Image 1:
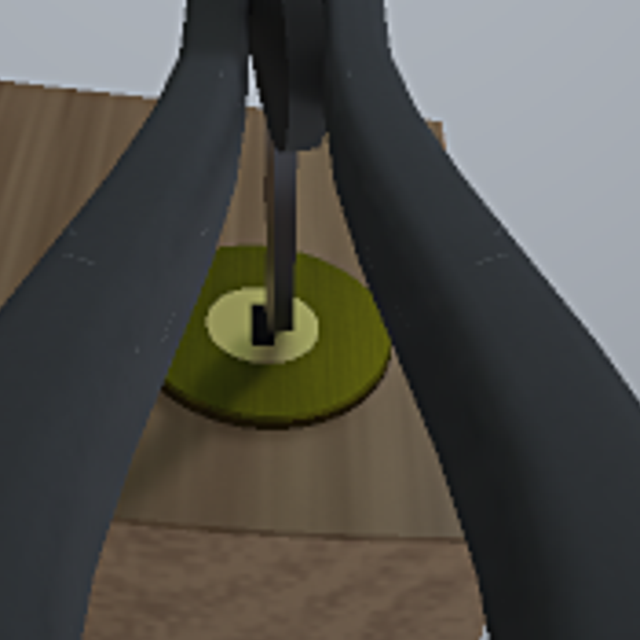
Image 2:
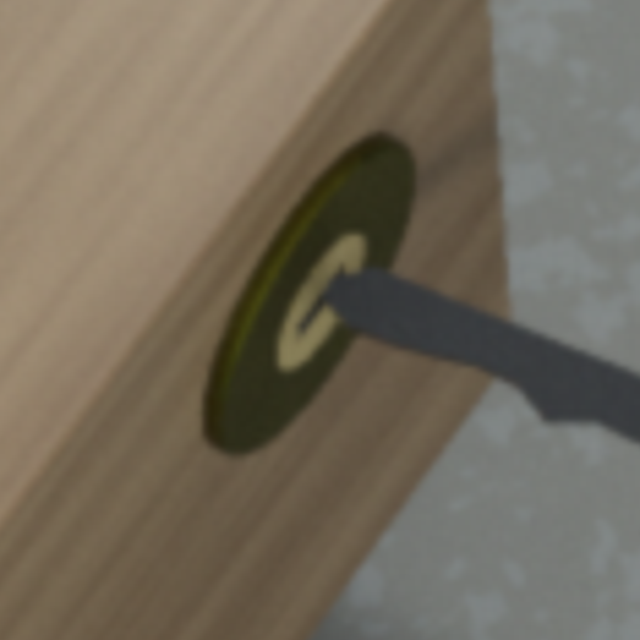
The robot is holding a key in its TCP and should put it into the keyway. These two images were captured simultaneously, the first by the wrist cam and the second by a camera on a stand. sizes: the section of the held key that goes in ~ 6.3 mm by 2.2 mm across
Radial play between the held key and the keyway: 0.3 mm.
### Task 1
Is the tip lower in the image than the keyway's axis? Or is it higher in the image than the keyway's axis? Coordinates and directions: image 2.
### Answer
higher
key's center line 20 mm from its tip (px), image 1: (278, 206)
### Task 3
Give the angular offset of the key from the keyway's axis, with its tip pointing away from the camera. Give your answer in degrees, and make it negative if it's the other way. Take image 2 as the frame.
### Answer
-9
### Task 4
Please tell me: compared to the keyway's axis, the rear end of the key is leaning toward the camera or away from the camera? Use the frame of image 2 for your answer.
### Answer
away
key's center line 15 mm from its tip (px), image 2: (500, 362)
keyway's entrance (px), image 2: (320, 301)
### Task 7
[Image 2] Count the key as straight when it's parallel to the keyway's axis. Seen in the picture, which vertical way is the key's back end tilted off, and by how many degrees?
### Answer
Up, 7°
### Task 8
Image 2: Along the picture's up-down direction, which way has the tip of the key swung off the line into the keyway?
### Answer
Downward
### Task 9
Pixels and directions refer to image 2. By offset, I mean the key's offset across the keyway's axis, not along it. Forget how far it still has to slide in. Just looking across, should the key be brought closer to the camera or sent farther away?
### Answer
farther away
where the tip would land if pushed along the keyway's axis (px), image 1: (277, 328)
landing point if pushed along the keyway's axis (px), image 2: (322, 288)
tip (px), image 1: (278, 325)
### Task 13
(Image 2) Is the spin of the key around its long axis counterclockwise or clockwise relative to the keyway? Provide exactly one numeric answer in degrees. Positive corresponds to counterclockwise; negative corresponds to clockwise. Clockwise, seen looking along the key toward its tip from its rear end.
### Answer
+12
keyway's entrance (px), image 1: (262, 324)
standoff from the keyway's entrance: 0 mm
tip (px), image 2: (326, 291)
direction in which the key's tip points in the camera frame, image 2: [-0.93, -0.38, 0.02]
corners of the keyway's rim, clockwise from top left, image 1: (251, 303), (275, 305), (275, 346), (249, 344)
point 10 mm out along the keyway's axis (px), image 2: (426, 361)
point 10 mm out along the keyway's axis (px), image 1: (271, 257)
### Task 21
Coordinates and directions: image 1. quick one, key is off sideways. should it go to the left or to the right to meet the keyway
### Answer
to the left
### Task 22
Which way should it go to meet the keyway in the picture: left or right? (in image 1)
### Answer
Left
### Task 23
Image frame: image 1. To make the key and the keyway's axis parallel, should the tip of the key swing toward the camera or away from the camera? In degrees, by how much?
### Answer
10 deg toward
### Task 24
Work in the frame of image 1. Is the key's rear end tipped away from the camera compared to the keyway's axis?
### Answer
no
